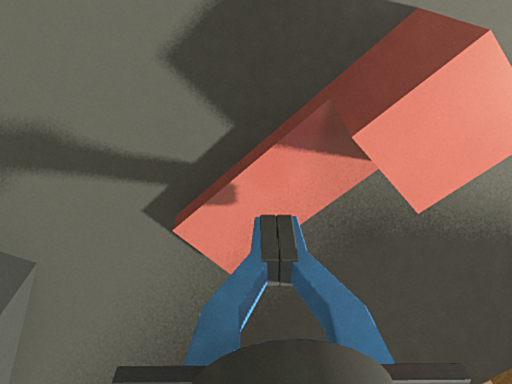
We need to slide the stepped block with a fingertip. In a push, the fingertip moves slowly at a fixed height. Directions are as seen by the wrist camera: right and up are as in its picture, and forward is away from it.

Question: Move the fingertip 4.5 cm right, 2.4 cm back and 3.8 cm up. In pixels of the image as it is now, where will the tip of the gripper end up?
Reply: (383, 142)

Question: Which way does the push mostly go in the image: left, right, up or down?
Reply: right

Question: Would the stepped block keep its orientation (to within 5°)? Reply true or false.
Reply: true

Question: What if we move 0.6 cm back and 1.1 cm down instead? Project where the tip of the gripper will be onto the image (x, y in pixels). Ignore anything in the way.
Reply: (276, 249)

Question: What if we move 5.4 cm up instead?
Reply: (275, 117)

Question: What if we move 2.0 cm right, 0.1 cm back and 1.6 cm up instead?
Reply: (316, 193)

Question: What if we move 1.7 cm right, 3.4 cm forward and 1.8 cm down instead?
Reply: (302, 251)

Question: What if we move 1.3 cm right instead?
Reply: (301, 226)

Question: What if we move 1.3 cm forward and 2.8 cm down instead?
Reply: (274, 277)
